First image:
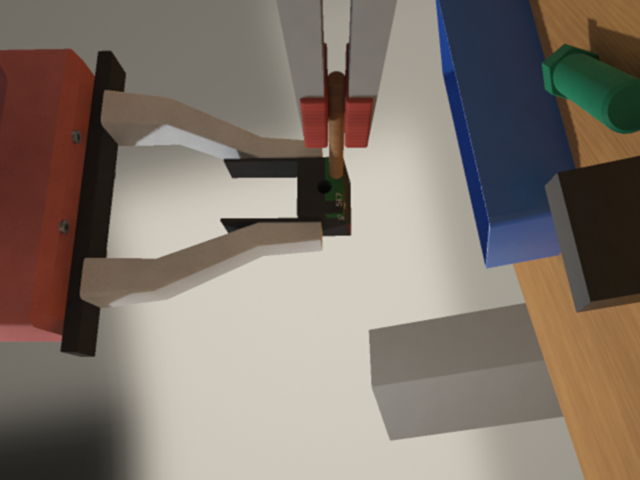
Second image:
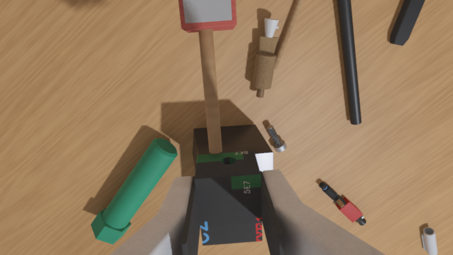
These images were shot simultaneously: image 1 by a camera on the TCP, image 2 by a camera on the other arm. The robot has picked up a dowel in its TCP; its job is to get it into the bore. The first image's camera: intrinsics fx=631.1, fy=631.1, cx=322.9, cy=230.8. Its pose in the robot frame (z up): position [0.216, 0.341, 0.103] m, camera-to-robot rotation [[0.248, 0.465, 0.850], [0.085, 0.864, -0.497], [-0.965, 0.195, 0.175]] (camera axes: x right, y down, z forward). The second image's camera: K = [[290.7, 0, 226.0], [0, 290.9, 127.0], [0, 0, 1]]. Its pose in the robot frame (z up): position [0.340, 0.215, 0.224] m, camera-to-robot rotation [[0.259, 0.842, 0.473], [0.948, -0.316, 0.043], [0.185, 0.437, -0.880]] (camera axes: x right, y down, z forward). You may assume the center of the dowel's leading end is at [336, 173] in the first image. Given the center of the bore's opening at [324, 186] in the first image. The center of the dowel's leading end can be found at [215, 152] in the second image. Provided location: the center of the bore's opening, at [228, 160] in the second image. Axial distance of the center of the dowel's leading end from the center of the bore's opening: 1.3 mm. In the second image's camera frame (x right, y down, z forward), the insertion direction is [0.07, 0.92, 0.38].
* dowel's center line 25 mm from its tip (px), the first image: [336, 143]
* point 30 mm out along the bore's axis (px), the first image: [310, 152]
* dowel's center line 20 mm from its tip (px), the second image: [211, 99]
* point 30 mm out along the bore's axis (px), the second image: [222, 77]
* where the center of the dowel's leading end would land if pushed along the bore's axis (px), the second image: [216, 155]
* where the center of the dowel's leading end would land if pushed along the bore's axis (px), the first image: [336, 174]
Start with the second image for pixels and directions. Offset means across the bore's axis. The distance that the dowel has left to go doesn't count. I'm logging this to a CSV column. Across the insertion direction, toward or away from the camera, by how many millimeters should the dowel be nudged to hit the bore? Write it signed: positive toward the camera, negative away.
4.5
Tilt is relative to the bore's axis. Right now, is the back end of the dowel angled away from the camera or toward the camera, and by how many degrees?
Away from the camera, 7 degrees
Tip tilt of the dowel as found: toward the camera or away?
As found, the tip is tilted 7° toward the camera.
